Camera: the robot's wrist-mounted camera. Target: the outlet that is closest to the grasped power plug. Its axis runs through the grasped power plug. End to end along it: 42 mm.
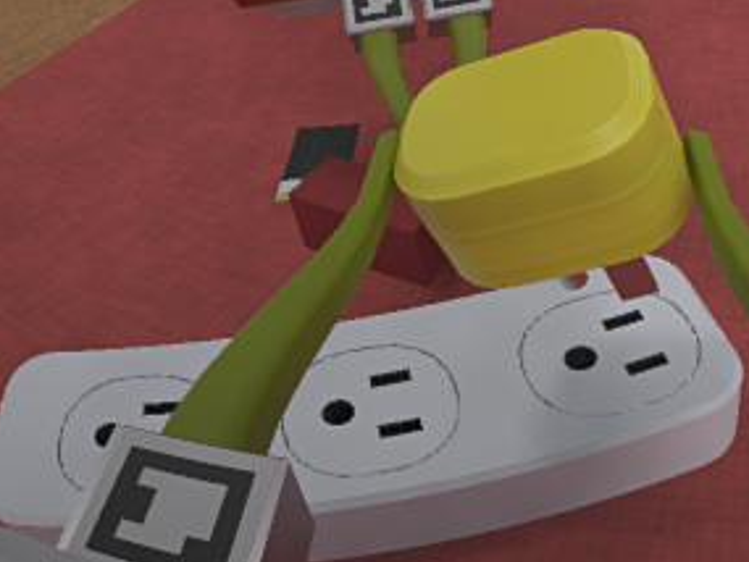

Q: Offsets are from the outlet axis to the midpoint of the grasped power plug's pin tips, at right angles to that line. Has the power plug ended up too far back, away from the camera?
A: No

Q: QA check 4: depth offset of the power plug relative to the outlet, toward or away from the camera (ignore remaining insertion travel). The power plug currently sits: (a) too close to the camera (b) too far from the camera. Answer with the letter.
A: a

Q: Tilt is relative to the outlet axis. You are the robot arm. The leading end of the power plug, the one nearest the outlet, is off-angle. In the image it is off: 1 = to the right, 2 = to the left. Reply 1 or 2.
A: 1

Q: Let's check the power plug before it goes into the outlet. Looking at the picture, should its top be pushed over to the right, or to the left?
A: Right

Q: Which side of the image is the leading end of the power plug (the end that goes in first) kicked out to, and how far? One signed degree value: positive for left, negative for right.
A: -16°

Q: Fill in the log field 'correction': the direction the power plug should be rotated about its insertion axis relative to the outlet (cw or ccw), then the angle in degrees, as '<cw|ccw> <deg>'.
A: ccw 18

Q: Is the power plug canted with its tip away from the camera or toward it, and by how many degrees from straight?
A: Tip away from the camera, 6°

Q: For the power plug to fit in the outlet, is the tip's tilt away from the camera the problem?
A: Yes

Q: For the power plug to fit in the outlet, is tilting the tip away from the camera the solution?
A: No

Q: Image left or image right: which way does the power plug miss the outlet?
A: Image right

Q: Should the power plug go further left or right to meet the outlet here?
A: left
